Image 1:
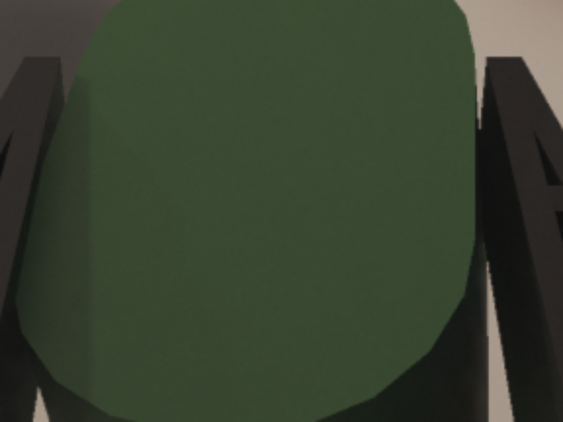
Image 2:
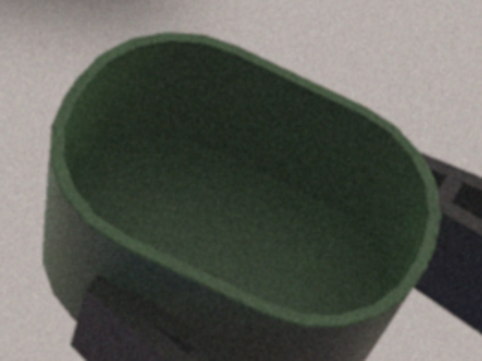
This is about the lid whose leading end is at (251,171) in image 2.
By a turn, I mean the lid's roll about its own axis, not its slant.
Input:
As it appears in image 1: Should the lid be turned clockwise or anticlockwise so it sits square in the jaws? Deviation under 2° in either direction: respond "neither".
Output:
anticlockwise
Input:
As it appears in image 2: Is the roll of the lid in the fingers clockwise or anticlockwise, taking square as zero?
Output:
anticlockwise
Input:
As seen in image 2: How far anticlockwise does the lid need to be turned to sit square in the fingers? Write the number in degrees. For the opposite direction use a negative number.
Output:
-8
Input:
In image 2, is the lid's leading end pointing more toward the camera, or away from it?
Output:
toward
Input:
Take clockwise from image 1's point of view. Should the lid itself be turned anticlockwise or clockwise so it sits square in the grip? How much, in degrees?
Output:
anticlockwise, 8°
